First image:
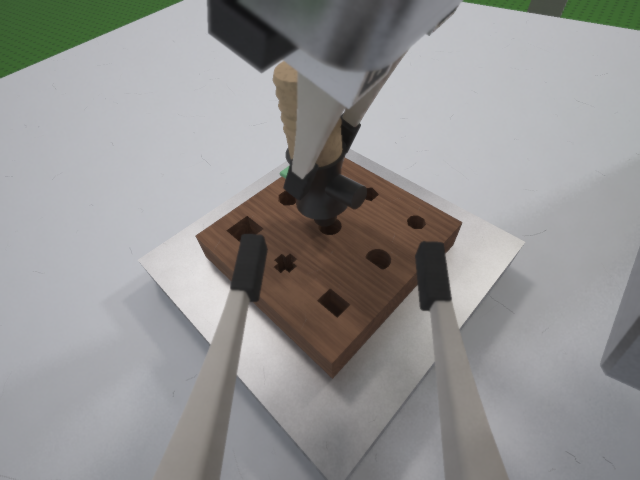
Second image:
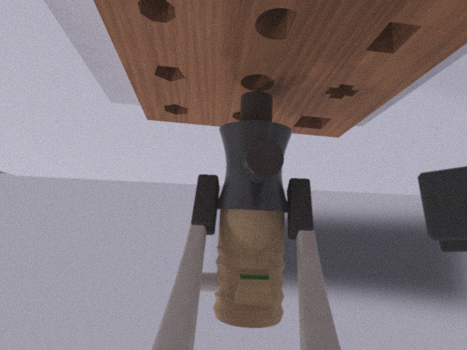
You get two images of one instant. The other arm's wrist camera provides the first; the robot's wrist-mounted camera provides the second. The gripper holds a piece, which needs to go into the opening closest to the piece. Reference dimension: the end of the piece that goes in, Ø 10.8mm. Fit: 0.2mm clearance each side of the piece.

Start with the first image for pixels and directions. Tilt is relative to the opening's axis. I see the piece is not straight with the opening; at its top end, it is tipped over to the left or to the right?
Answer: It is tipped to the left.
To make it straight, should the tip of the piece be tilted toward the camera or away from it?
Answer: The tip should be tilted 2.2° away from the camera.
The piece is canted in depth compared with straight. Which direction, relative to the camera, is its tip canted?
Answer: Toward the camera
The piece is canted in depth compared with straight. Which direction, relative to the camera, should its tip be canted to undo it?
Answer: Away from the camera
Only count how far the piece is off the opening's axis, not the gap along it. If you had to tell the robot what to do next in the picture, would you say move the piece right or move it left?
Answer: I'd say move it right.
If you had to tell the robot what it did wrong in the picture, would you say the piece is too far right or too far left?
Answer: I'd say it's too far left.
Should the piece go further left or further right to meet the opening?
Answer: right
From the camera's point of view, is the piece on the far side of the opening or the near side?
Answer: The far side
